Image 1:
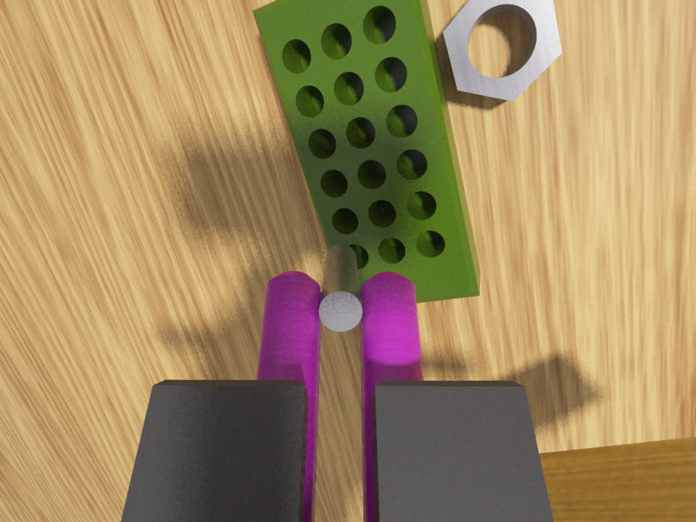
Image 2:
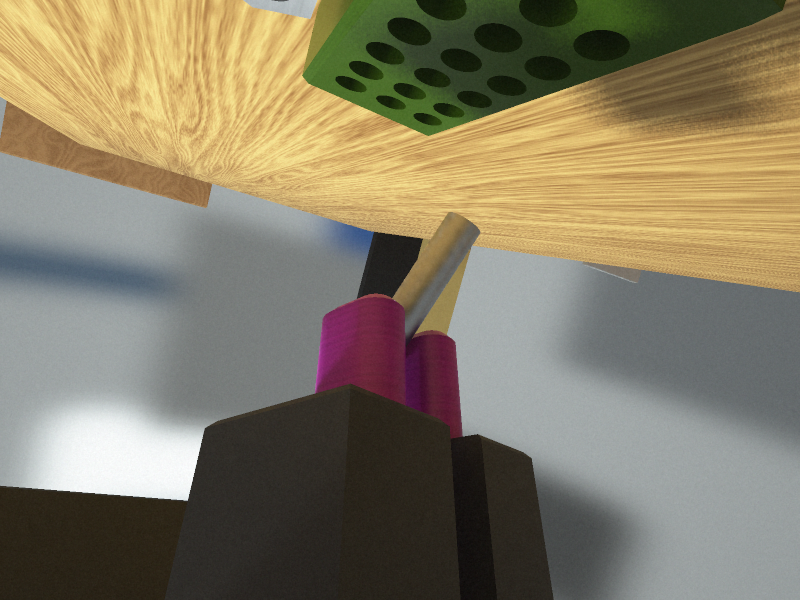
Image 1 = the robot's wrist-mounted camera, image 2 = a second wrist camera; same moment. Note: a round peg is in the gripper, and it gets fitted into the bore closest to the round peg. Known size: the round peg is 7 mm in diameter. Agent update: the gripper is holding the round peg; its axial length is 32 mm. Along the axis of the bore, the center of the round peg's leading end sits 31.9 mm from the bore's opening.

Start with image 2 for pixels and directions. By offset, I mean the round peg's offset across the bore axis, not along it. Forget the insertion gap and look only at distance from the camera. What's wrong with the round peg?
Too far from the camera.
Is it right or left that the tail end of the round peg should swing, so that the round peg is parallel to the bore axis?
Right
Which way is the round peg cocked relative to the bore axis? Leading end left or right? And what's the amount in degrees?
Right, 18°
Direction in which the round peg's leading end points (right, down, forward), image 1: [-0.01, -0.27, 0.96]
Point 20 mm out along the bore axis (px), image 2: (466, 152)
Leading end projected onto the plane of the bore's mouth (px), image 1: (373, 217)
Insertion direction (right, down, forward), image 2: [0.26, -0.96, -0.09]
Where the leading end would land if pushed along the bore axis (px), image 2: (513, 45)
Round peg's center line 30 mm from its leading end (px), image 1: (340, 307)
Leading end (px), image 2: (463, 223)
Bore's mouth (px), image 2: (498, 38)
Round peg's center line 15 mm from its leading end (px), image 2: (419, 292)
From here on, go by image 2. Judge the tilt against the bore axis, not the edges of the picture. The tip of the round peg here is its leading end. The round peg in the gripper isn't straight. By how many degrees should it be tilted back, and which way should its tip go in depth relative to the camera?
8°, tip toward the camera
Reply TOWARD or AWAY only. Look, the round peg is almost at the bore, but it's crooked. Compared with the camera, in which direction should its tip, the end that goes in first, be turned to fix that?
TOWARD
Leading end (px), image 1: (341, 258)
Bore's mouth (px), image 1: (381, 213)
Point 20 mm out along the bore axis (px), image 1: (365, 236)
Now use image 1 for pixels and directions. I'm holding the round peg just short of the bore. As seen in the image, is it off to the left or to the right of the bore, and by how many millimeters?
To the left, 3 mm
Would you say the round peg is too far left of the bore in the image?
Yes
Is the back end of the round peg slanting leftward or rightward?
It slants rightward.
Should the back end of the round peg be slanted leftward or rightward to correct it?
It should be slanted leftward.
